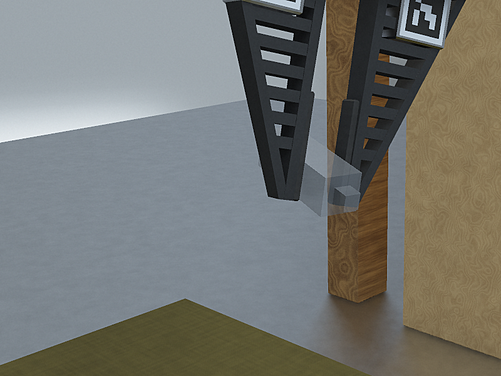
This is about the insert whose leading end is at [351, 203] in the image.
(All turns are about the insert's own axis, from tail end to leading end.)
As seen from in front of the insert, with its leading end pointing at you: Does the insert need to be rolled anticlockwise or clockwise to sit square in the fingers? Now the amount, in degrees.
Clockwise, 13.7°
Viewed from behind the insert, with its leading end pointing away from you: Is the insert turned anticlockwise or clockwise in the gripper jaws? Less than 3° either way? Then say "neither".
Clockwise
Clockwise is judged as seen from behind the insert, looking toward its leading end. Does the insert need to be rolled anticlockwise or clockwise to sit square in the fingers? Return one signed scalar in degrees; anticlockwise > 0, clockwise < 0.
13.7
